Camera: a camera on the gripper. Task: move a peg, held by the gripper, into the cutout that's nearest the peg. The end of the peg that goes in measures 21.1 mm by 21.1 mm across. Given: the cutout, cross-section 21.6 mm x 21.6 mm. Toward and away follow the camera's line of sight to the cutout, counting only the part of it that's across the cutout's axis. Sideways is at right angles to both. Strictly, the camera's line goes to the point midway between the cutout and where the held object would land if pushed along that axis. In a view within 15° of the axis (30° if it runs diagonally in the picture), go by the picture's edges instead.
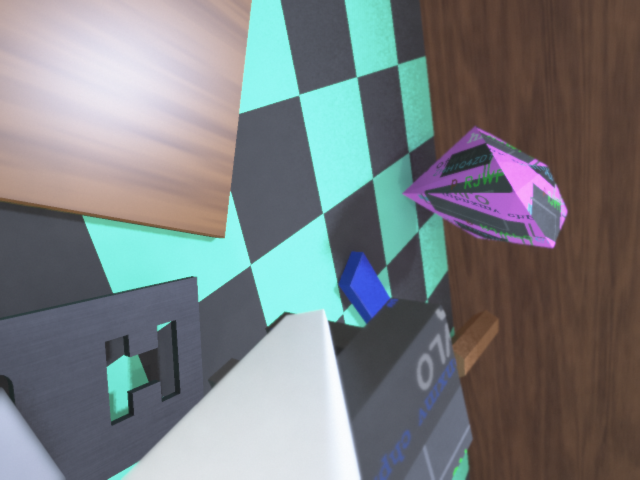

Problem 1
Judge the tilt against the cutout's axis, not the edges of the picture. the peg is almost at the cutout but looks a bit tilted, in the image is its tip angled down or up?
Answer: its tip is angled up.
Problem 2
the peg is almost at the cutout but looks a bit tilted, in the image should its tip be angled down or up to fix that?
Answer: its tip should be angled down.
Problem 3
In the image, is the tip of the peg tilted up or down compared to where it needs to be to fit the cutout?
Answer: up
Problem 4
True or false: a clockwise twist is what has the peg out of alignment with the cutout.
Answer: False
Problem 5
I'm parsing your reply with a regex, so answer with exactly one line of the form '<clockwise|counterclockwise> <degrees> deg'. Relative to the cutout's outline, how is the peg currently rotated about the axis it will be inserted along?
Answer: counterclockwise 22.5 deg
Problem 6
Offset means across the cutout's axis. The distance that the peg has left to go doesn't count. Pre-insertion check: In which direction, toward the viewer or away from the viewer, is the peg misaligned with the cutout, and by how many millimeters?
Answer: Toward the viewer, 8 mm
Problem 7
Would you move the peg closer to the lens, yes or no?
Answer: No
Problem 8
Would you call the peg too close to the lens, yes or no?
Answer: Yes
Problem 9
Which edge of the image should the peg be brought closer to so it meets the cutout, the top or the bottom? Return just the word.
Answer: bottom
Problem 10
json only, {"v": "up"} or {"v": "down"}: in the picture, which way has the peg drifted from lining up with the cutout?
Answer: {"v": "up"}
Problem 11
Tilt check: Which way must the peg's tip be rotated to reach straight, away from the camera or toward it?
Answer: The tip must be rotated 7.2° toward the camera.
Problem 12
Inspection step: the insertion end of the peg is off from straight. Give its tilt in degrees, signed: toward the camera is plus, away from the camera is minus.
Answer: -7.2°
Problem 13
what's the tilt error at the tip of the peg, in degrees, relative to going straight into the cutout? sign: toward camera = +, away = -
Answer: -7.2°
